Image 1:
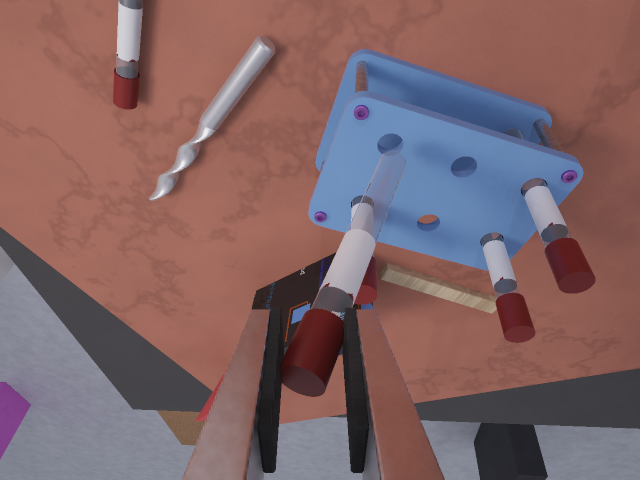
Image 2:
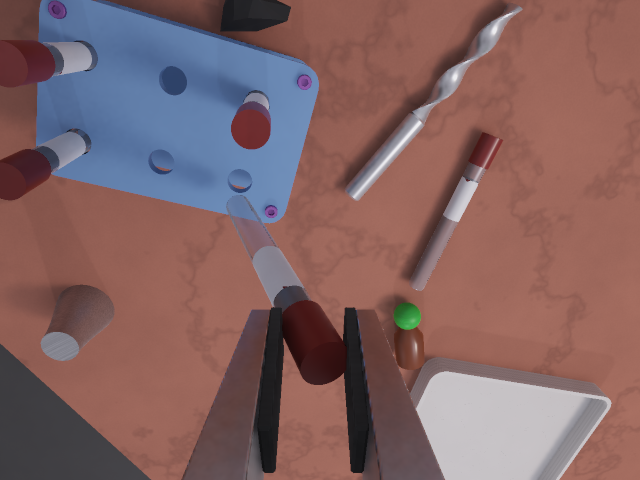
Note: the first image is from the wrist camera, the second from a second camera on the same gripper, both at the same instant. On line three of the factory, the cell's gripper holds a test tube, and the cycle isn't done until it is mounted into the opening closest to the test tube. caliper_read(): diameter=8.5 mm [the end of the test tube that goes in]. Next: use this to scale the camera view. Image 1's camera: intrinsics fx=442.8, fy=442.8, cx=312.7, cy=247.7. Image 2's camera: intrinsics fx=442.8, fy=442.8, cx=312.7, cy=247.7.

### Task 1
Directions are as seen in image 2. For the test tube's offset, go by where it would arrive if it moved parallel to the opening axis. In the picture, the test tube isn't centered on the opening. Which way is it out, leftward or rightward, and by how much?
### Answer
Rightward, 1.1 mm
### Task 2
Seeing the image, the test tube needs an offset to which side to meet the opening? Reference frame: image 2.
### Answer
The left
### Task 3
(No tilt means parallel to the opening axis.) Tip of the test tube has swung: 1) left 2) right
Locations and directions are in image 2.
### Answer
1
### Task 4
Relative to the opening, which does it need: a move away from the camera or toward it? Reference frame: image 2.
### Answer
toward
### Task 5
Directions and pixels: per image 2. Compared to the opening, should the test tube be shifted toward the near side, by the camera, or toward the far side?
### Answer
Toward the near side, 3.7 mm.
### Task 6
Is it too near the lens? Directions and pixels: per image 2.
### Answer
No
